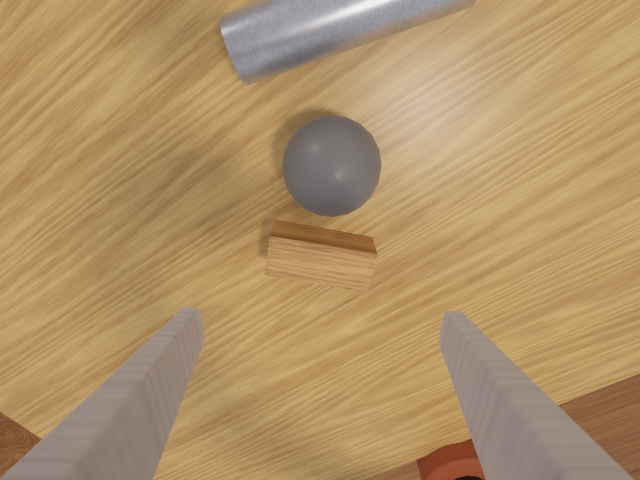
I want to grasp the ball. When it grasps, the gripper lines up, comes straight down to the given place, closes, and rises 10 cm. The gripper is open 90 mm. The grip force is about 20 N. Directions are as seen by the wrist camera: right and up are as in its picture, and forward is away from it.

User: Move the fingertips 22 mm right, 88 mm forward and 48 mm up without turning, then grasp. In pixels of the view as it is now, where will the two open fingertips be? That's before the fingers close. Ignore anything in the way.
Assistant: [284, 214] and [426, 216]

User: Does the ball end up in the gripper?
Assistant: No.
